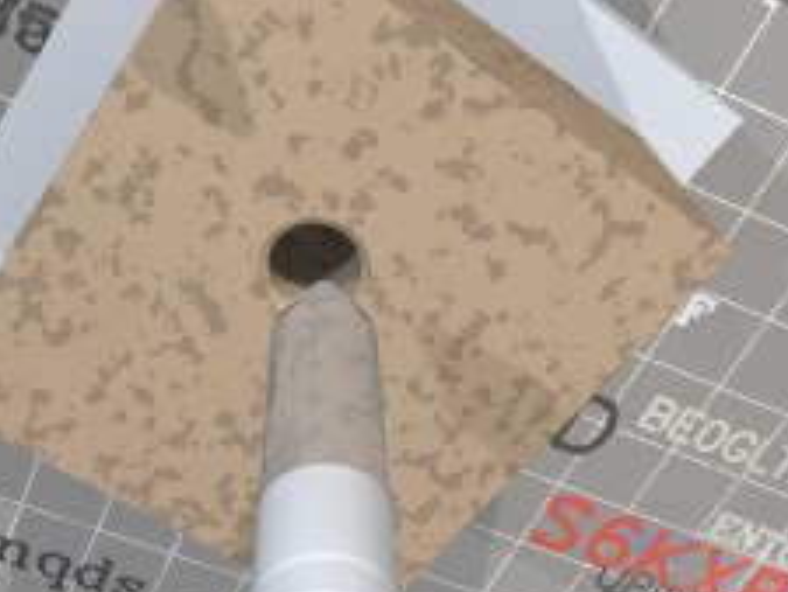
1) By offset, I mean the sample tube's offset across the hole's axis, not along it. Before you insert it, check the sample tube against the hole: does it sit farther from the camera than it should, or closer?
Closer
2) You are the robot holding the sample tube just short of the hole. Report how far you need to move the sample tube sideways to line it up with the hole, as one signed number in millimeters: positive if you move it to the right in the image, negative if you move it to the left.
-2 mm
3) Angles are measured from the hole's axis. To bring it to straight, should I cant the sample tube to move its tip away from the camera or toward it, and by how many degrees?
Tip away from the camera, 3°
